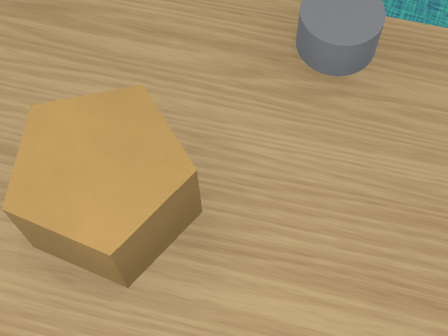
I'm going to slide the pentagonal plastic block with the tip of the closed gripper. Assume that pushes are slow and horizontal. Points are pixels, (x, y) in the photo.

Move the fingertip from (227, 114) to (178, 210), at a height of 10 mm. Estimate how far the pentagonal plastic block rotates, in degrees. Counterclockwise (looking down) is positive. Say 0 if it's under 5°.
-16

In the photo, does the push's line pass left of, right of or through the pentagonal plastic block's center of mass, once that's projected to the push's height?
Right of it

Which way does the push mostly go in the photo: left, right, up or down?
down
